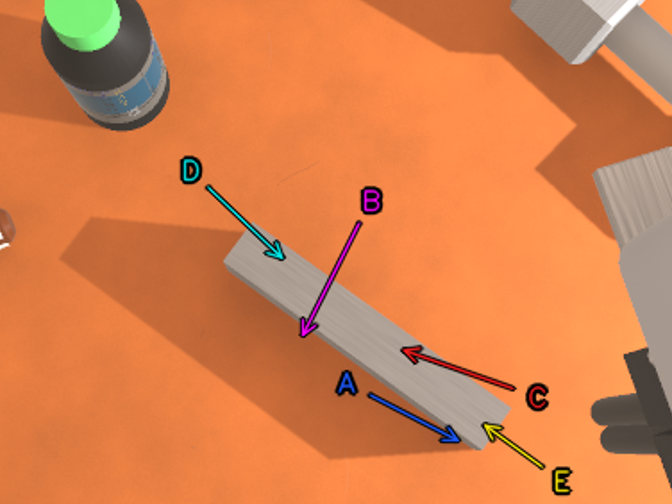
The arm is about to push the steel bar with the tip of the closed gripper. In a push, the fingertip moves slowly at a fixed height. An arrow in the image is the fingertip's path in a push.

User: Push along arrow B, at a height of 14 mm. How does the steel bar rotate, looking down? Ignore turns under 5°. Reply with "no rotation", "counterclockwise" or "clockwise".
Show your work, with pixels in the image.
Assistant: The push goes from (359, 223) to (302, 335).
In the image, it goes mostly down.
The center of mass is at (364, 336).
The push's line passes left of the center of mass.
Pushing down, left of the center of mass, turns it counterclockwise.
Answer: counterclockwise
